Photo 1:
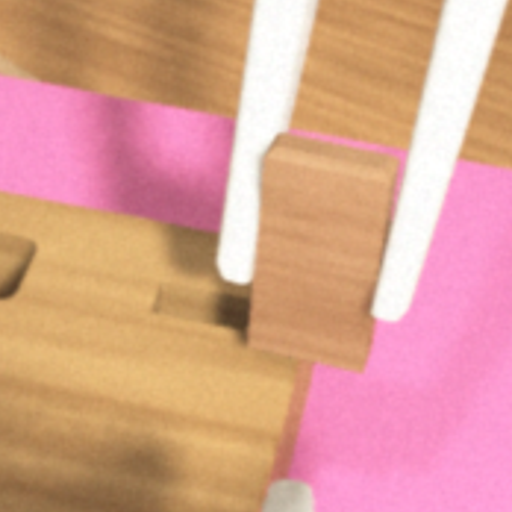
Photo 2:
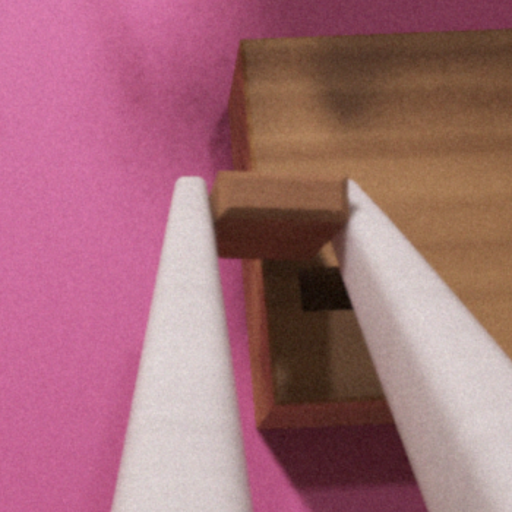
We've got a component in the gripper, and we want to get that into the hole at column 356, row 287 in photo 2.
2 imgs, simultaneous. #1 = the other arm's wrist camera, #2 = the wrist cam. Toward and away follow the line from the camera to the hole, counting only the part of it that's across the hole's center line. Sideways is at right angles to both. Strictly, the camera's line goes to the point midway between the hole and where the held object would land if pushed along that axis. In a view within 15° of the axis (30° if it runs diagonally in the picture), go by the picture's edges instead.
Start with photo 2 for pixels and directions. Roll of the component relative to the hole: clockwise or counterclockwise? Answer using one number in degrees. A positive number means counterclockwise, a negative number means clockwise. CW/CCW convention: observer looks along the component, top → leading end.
-3.8
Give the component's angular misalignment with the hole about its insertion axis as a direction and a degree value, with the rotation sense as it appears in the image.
clockwise 3.8 deg
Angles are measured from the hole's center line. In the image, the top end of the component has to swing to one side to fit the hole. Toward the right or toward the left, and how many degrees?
Toward the left, 3.9°
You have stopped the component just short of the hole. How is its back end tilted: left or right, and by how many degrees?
Right, 3.9°
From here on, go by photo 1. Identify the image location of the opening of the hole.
(213, 308)
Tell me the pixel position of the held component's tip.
(309, 352)
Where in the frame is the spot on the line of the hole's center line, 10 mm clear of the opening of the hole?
(217, 256)
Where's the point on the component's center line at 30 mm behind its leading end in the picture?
(331, 168)
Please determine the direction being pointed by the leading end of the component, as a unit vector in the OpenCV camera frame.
[-0.06, 0.79, 0.61]
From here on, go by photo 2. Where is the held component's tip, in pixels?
(253, 241)
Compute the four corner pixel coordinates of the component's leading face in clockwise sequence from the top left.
(207, 228), (298, 230), (299, 254), (207, 251)
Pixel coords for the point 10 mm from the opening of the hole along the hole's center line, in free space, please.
(368, 270)
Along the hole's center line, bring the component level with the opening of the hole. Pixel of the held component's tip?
(251, 245)
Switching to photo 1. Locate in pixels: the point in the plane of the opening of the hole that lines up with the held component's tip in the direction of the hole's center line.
(308, 364)
